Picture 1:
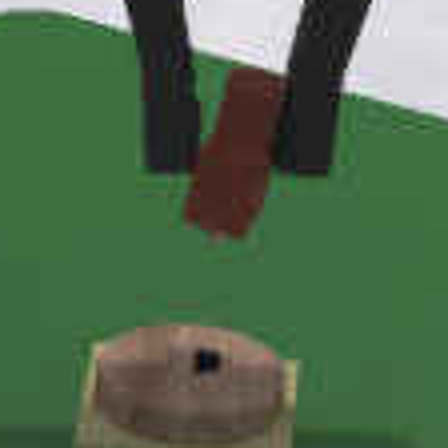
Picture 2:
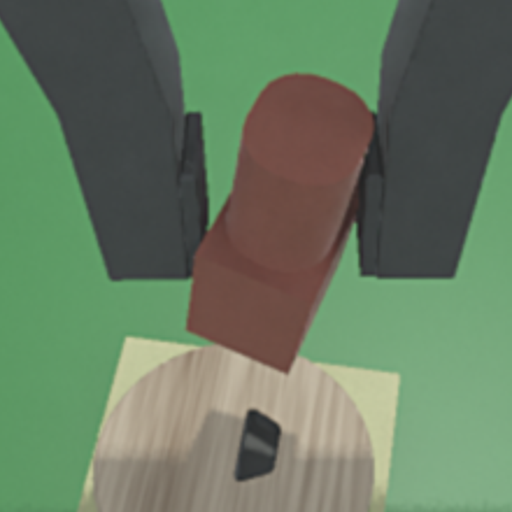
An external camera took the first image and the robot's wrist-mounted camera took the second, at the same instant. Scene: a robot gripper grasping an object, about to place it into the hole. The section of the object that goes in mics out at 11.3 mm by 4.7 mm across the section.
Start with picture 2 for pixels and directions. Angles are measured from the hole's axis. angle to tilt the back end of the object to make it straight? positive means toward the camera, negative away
-2.0°
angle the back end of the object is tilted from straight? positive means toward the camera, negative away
+2.0°
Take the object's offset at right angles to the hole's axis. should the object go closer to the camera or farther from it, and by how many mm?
closer to the camera, 6 mm
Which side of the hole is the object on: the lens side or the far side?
the far side
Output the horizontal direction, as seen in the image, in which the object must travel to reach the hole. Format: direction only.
left
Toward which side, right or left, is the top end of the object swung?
right
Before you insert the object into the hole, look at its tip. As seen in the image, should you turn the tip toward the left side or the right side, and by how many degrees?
The right side, 8.8 degrees
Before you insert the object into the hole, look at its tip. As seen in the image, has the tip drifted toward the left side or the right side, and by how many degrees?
The left side, 8.8 degrees
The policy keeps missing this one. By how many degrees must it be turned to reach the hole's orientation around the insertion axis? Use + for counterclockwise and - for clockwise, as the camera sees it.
12.8°
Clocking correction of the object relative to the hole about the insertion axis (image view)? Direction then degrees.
CCW 12.8 deg
